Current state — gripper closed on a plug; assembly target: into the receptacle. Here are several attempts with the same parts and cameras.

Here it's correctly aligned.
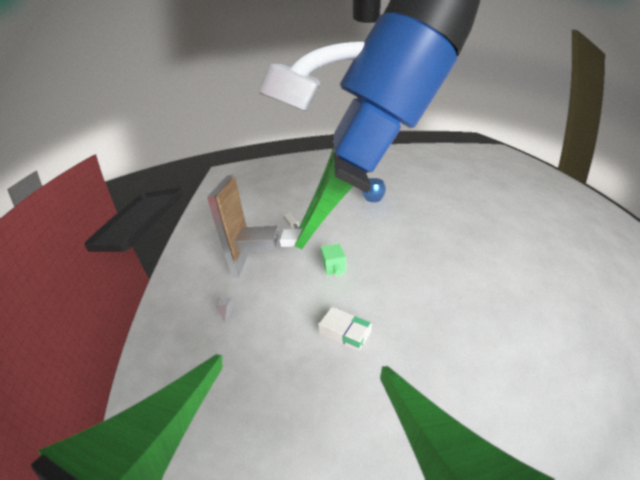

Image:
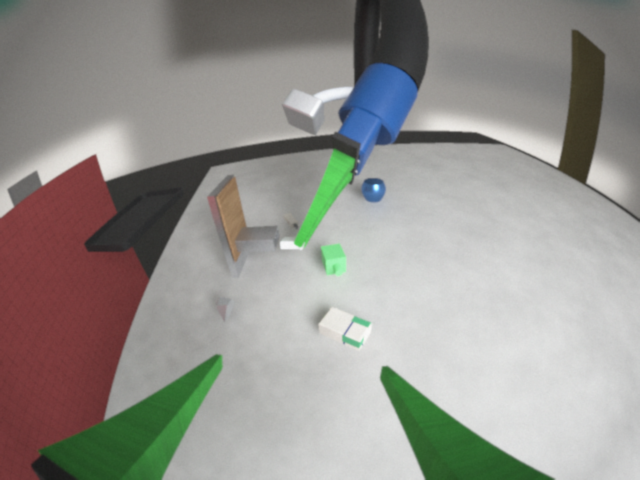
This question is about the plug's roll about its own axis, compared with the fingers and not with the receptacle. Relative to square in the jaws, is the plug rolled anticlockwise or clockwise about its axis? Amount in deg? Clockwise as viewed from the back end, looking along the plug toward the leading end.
Anticlockwise, 16.8°
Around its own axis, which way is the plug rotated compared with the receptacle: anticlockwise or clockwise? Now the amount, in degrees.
Clockwise, 19.5°
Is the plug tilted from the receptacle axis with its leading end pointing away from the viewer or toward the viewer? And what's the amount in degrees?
Away, 0.3°
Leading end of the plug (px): (282, 242)
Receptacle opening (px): (276, 238)
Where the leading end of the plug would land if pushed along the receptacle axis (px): (277, 242)
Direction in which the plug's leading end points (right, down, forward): [-1.00, 0.01, 0.08]

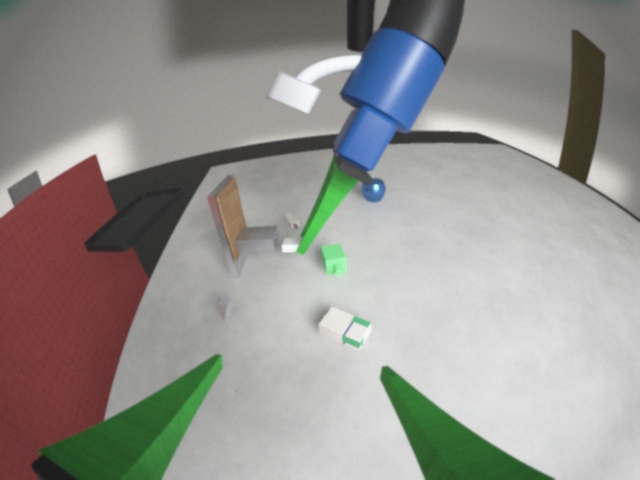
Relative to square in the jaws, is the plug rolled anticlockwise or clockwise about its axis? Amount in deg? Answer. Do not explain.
Clockwise, 4.4°
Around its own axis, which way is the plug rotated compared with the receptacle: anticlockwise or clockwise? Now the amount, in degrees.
Clockwise, 12.3°
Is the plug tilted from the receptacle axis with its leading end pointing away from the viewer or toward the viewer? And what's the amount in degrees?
Toward, 1.5°
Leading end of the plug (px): (283, 244)
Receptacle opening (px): (276, 238)
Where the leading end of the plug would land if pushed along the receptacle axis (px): (277, 245)
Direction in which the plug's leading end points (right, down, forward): [-1.00, 0.05, 0.04]
